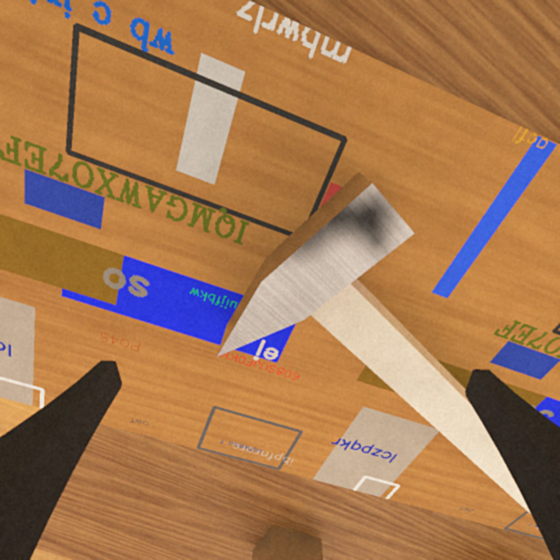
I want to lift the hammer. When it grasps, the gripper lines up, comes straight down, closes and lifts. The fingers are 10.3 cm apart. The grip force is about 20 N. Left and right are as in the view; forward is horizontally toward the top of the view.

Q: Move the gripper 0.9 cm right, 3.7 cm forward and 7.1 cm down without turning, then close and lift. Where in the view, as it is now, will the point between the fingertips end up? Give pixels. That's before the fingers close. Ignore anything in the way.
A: (313, 196)

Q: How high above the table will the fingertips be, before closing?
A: 0.9 cm

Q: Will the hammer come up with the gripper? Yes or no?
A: No

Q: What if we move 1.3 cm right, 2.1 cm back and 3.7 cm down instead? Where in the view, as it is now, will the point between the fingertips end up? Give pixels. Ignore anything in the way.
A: (321, 351)

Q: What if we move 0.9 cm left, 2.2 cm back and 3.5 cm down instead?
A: (268, 354)

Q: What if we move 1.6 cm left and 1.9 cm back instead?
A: (241, 420)

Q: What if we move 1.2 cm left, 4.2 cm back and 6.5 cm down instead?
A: (266, 347)

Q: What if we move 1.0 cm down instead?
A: (291, 354)

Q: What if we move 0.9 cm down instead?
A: (291, 355)
